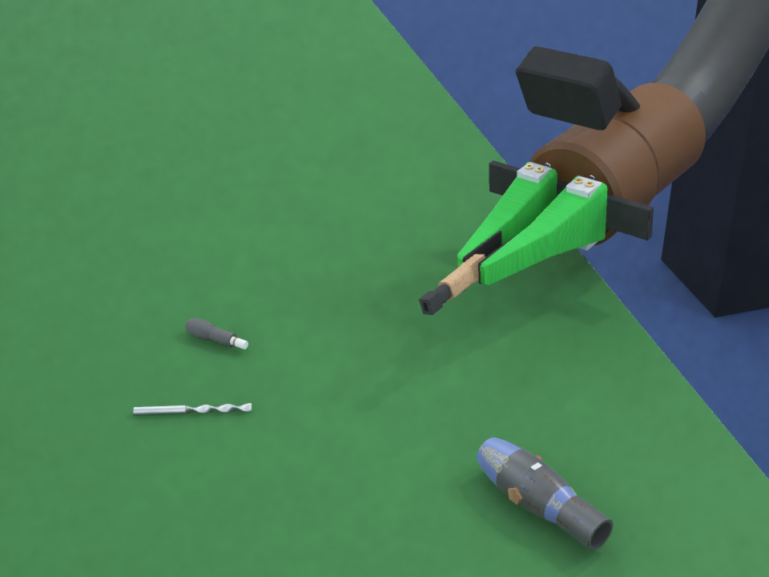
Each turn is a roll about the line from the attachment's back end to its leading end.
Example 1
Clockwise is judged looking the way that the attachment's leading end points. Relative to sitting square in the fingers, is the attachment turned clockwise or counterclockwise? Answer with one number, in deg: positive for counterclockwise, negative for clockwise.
-15.1

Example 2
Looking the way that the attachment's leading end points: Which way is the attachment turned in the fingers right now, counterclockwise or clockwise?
Clockwise

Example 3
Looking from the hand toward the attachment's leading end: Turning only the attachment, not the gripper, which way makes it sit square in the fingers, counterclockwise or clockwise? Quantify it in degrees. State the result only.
Counterclockwise, 15.1°
